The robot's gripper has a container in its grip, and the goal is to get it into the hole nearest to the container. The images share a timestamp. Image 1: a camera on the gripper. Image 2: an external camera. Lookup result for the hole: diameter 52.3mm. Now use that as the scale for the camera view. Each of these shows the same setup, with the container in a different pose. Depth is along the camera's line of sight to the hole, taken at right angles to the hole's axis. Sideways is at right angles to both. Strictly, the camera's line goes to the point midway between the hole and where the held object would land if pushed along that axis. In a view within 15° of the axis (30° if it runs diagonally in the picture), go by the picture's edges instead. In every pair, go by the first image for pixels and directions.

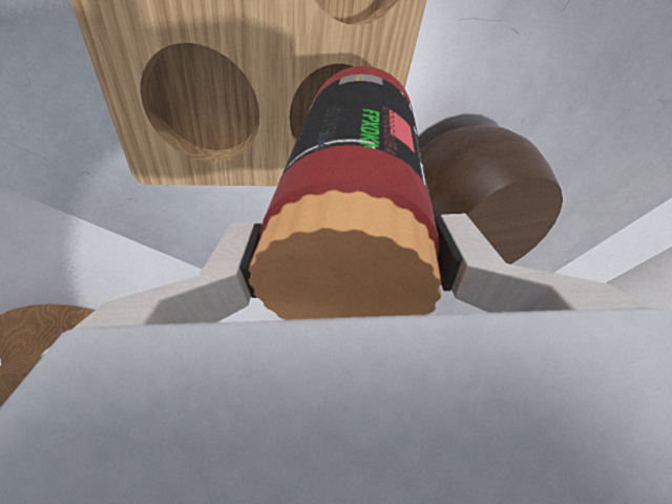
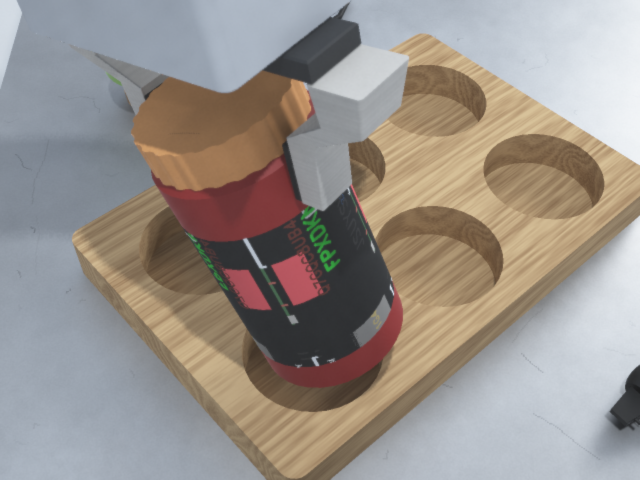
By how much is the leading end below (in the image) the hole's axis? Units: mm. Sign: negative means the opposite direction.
-2.5
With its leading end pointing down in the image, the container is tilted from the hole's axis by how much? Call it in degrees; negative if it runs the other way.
-8
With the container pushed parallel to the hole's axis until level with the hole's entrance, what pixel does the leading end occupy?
(351, 114)

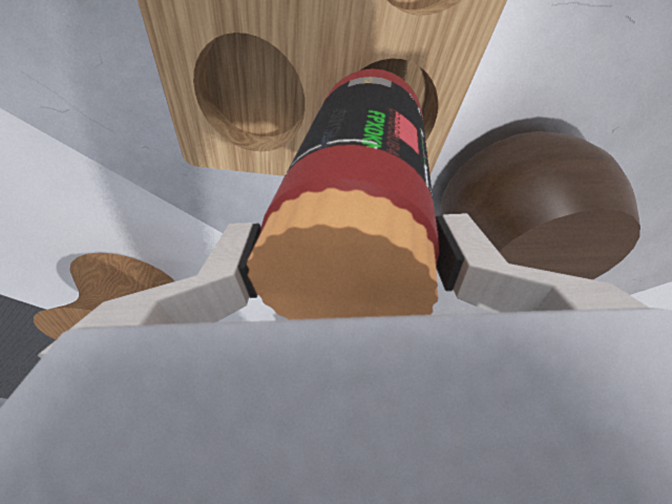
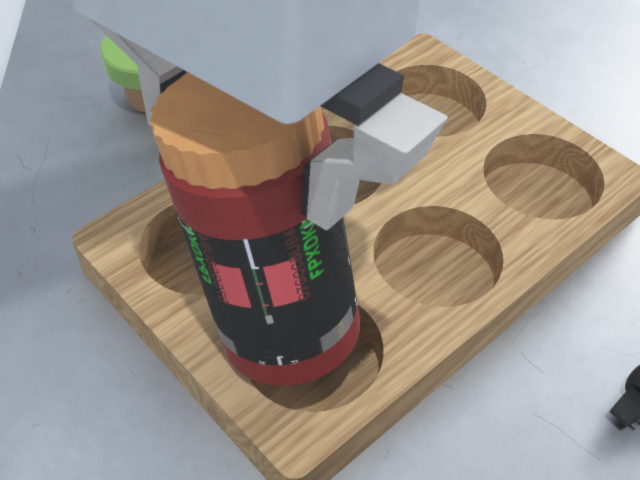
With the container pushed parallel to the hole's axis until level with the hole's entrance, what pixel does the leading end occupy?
(368, 122)

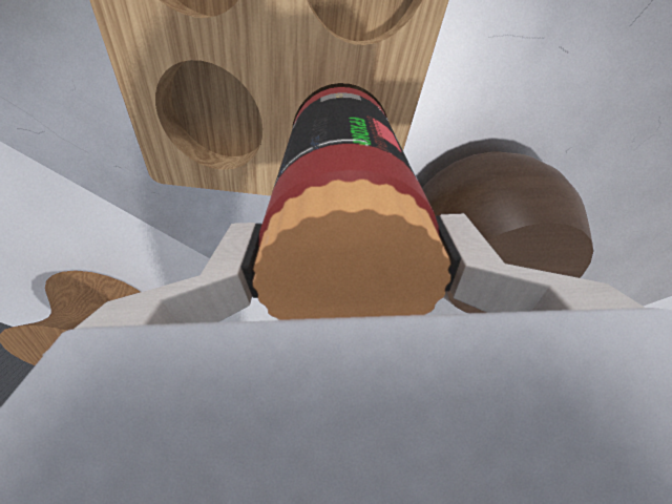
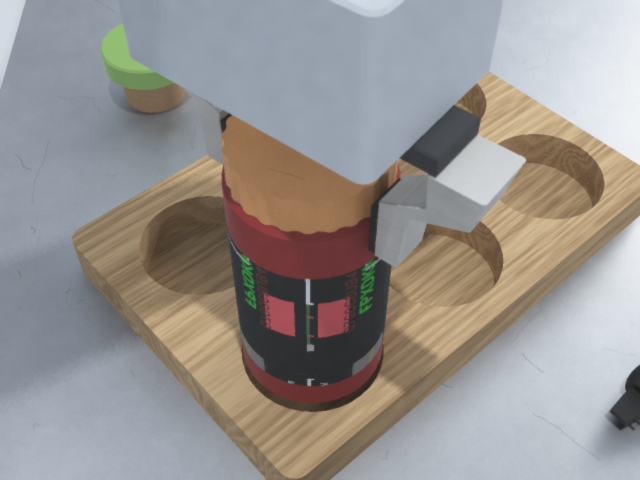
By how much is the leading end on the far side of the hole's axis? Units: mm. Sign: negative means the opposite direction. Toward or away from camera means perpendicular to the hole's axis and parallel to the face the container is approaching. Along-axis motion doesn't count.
0.0
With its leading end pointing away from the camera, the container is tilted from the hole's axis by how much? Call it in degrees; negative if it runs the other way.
0
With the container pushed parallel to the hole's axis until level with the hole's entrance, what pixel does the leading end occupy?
(340, 139)
